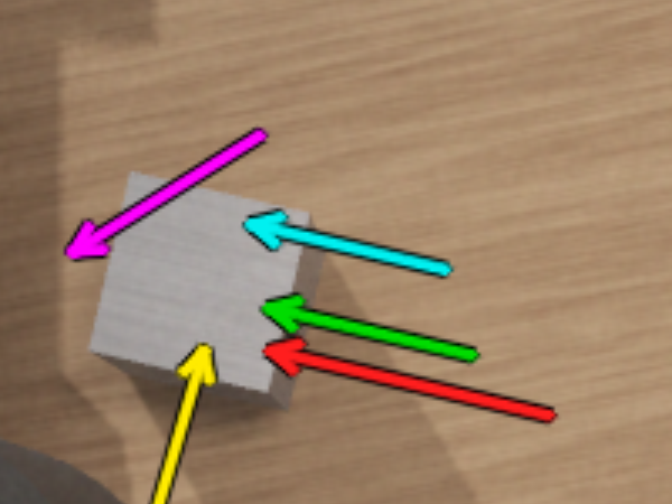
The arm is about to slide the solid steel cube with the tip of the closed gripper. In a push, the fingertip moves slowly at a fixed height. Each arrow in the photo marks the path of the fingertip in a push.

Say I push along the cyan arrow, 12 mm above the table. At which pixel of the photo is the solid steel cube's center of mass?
(213, 297)

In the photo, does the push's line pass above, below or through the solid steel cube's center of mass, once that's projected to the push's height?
Above it

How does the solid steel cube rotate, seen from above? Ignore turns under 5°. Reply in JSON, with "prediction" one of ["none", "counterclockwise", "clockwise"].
{"prediction": "counterclockwise"}
